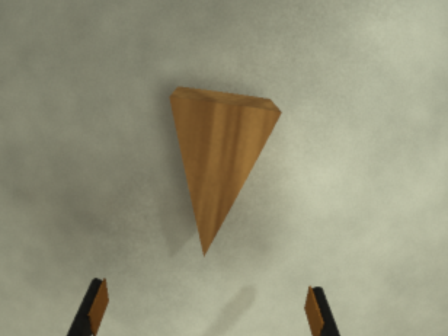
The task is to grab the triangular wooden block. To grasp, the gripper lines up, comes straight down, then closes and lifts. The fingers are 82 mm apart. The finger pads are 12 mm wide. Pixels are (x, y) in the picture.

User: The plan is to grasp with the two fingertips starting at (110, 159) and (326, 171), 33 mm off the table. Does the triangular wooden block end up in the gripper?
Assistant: No.
